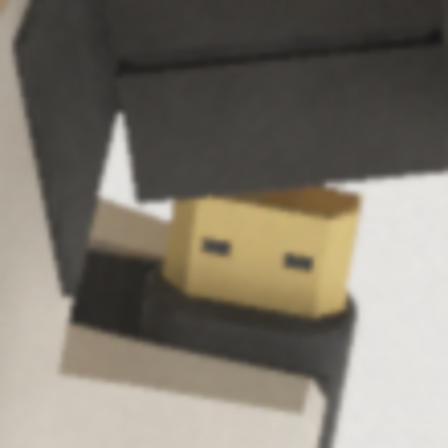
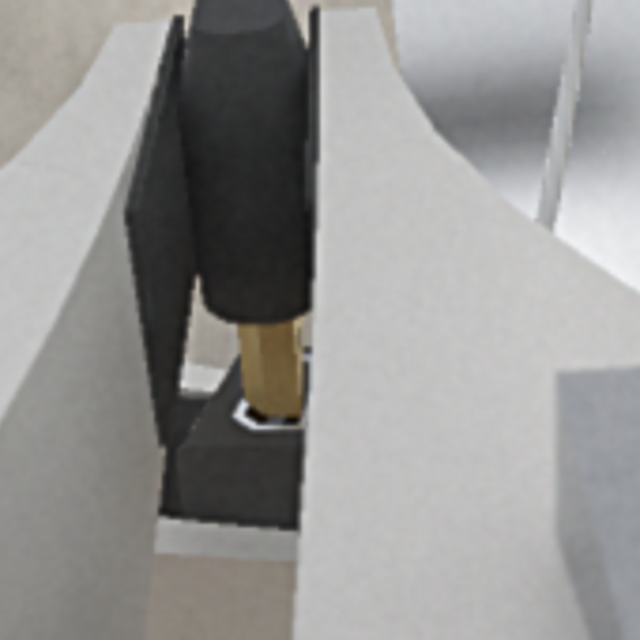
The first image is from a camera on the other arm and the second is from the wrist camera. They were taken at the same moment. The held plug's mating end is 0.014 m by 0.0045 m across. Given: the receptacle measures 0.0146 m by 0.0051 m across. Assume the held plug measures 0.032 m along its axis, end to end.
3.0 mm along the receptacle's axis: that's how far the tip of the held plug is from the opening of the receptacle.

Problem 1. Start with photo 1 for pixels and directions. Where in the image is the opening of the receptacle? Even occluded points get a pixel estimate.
(294, 150)
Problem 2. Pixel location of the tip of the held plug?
(269, 189)
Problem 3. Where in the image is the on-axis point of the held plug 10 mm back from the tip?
(252, 302)
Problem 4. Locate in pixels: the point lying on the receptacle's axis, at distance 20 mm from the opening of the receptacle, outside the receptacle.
(318, 380)
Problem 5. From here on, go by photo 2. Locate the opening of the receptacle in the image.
(284, 391)
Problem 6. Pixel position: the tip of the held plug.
(275, 367)
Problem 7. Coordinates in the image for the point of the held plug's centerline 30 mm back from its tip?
(240, 25)
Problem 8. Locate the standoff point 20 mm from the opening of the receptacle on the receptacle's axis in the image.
(261, 159)
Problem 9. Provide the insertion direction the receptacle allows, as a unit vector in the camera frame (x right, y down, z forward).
[0.08, 0.97, 0.22]
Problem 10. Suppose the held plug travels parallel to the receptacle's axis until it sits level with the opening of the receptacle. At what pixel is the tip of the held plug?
(279, 401)
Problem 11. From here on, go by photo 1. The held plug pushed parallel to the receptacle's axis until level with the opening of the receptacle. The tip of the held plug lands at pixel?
(265, 154)
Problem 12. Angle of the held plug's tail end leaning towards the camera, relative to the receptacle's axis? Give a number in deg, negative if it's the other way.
-3.8
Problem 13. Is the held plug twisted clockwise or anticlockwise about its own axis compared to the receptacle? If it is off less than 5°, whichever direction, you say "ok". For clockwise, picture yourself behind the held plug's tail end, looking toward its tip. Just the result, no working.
anticlockwise
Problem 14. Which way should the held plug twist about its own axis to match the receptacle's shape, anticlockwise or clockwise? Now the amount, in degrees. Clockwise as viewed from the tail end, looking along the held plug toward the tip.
clockwise, 8.8°
